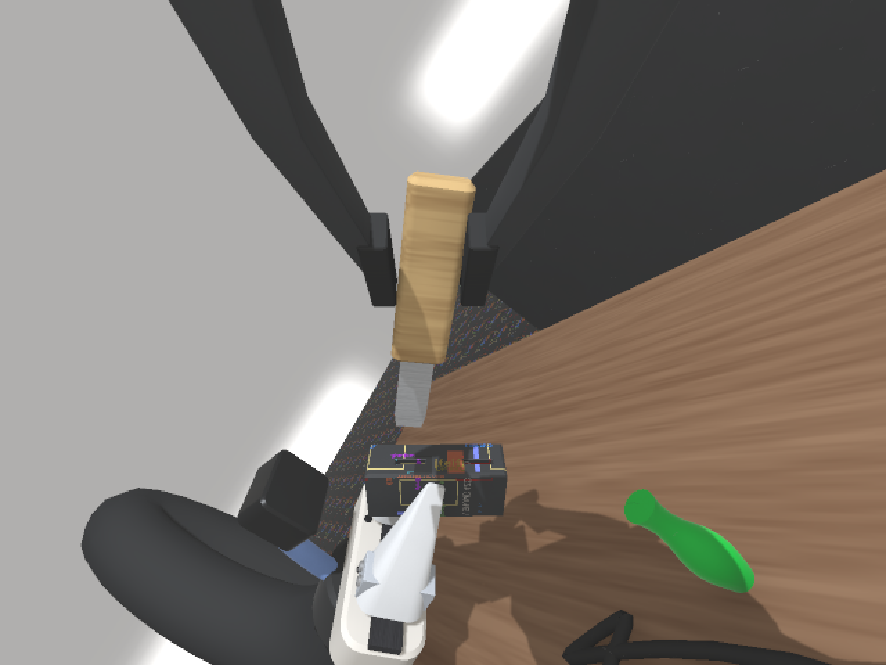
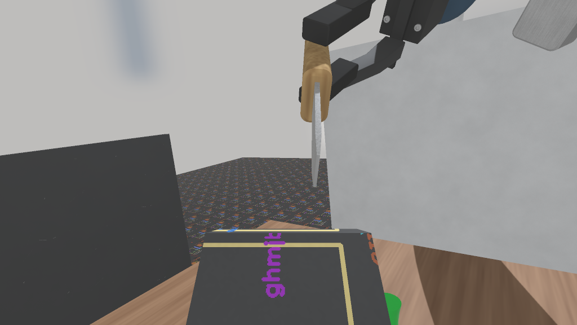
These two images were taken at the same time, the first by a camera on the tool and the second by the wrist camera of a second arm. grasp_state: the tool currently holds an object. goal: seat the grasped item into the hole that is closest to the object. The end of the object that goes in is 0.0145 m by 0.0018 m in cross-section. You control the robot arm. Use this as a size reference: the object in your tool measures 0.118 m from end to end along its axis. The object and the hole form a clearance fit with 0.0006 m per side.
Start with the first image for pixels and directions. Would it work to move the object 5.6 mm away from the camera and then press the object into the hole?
Not yet. Swing the object's back end 7° left and 4° away from the camera, pivoting on its tip. Then make that move, and slide it straight in.
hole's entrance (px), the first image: (410, 461)
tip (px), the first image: (408, 425)
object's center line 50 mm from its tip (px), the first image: (420, 342)
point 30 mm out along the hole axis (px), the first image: (408, 417)
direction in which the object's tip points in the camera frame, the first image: [-0.14, 0.82, 0.56]
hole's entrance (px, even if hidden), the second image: (299, 281)
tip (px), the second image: (316, 171)
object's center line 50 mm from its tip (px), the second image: (315, 90)
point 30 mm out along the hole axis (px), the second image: (296, 170)
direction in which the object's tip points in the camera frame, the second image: [-0.07, 0.64, -0.76]
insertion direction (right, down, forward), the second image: [0.00, 0.74, -0.67]
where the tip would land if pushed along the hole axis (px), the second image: (326, 281)
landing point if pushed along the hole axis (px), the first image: (410, 469)

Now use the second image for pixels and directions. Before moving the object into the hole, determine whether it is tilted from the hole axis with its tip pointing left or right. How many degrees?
left, 3°

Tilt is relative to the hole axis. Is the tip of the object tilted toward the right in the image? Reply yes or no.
no
